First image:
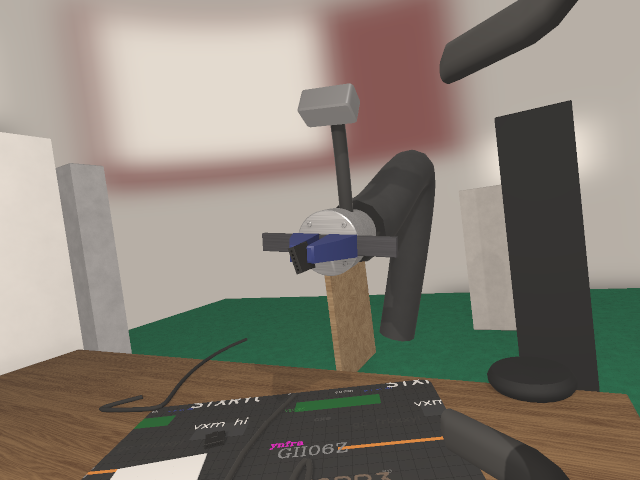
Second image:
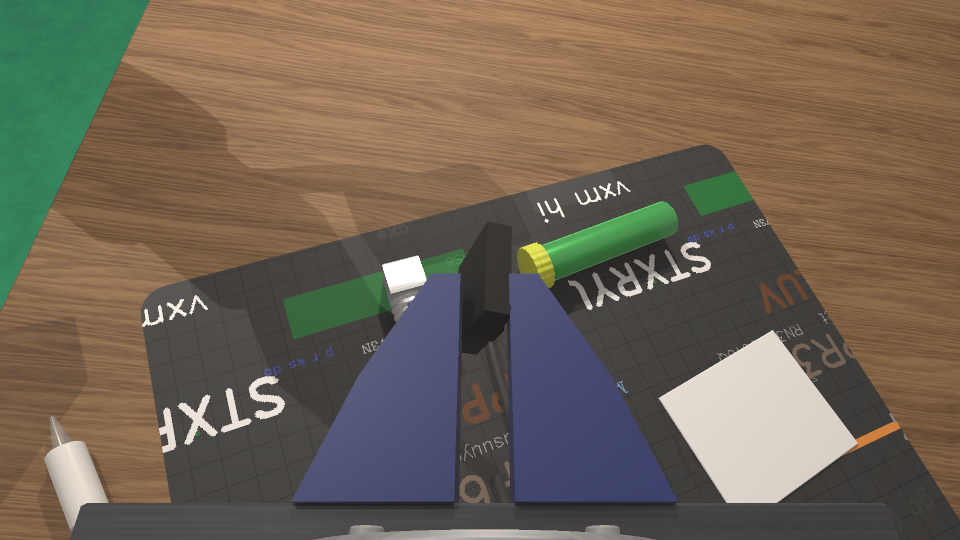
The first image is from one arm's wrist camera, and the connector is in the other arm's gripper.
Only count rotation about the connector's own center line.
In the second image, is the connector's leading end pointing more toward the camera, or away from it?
away

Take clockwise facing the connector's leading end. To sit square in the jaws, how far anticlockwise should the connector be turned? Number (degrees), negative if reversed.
-19
